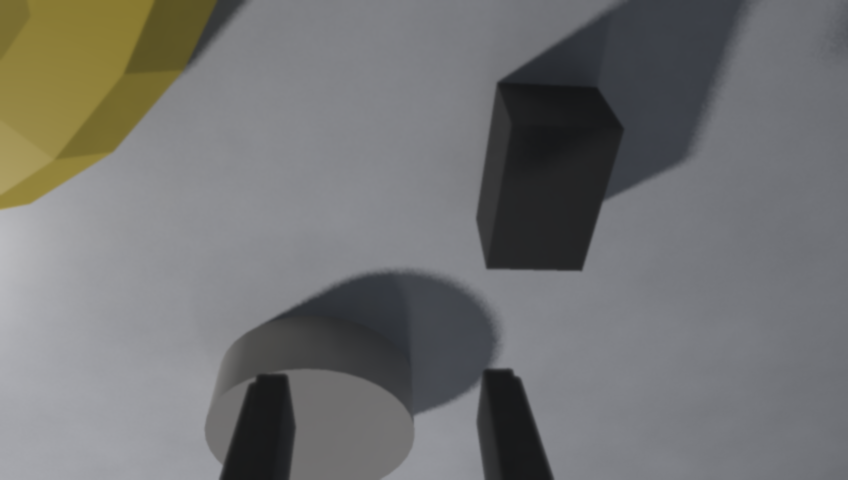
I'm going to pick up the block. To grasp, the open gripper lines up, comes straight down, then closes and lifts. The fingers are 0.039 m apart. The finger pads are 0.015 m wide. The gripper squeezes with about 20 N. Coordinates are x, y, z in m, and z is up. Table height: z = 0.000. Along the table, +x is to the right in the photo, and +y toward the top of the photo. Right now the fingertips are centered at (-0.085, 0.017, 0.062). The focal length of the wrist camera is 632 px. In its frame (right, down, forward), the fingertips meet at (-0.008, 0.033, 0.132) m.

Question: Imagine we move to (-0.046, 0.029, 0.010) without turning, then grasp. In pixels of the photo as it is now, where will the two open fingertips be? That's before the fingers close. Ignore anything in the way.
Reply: (458, 205) and (603, 204)

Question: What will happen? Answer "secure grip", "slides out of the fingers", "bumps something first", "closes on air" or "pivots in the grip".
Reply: secure grip

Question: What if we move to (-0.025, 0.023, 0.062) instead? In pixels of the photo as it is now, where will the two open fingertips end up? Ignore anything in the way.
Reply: (582, 367) and (764, 363)

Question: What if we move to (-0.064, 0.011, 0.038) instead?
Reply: (392, 332) and (549, 329)
